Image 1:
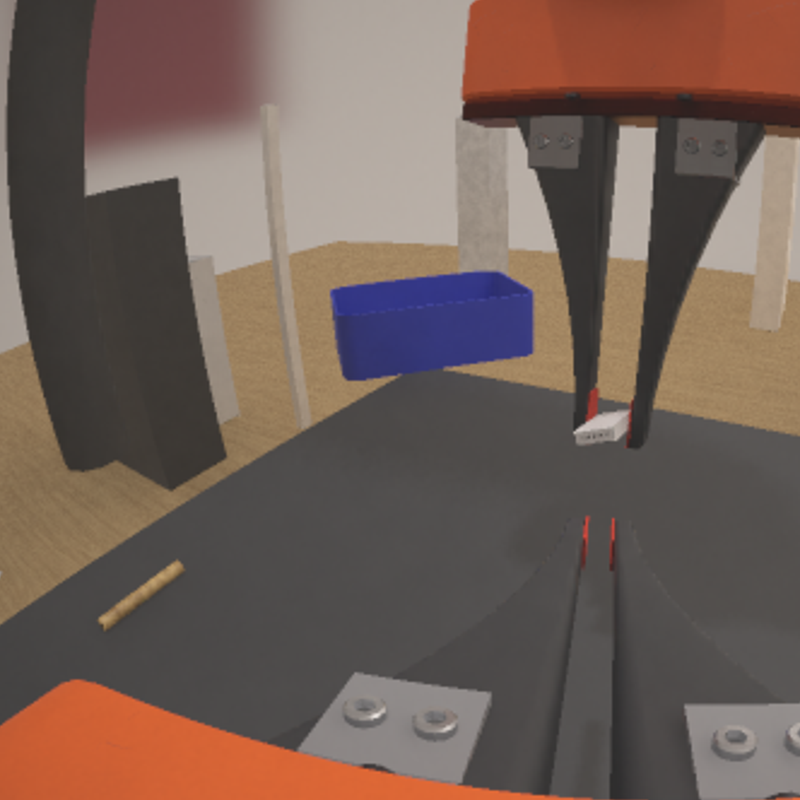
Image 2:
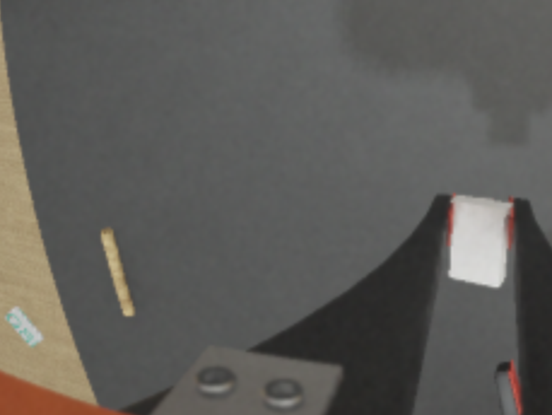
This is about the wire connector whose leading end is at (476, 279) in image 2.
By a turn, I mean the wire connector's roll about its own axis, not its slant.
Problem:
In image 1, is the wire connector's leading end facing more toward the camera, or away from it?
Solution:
Toward
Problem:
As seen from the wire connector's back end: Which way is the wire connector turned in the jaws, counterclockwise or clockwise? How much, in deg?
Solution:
19° clockwise
